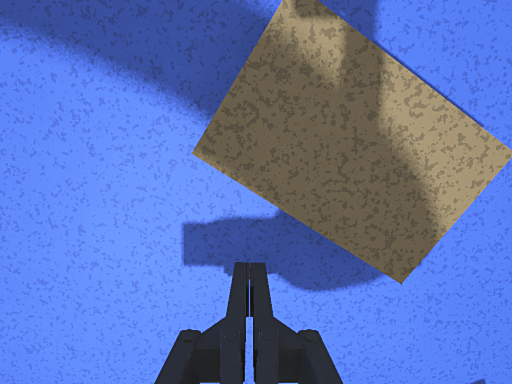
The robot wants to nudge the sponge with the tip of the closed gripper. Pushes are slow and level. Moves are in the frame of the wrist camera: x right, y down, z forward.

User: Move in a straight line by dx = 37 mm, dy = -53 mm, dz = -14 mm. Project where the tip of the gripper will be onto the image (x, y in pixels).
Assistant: (329, 170)

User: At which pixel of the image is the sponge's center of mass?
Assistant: (343, 148)

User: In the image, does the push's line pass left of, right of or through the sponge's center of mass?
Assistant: Through it

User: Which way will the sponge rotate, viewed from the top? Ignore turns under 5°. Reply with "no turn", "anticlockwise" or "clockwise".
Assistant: no turn
